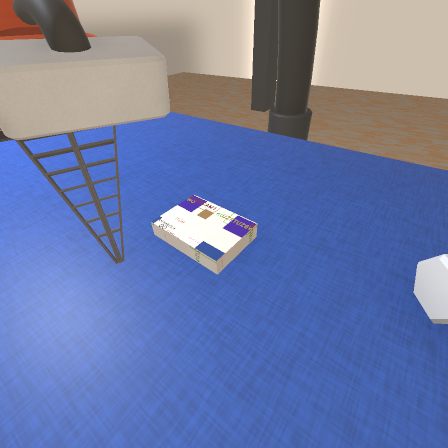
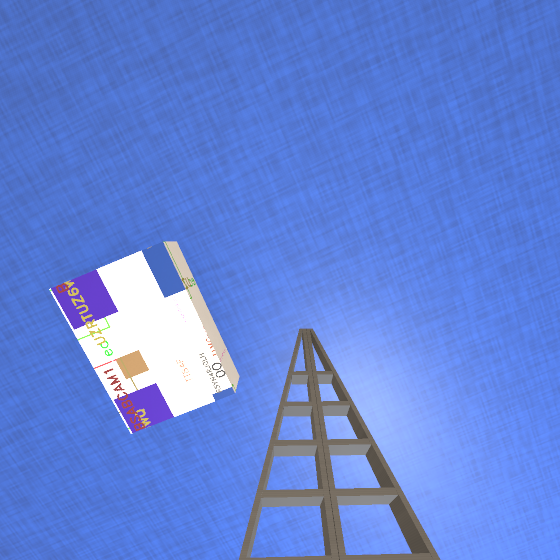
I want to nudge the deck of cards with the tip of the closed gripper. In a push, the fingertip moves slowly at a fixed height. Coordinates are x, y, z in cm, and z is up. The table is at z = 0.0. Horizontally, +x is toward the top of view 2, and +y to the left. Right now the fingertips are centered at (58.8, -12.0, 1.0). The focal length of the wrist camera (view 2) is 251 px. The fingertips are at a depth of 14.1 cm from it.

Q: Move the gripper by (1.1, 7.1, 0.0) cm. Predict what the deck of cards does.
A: It slides, and turns counterclockwise by about 10° (seen from above).

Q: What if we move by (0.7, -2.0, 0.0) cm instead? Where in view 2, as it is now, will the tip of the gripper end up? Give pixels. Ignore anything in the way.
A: (341, 320)
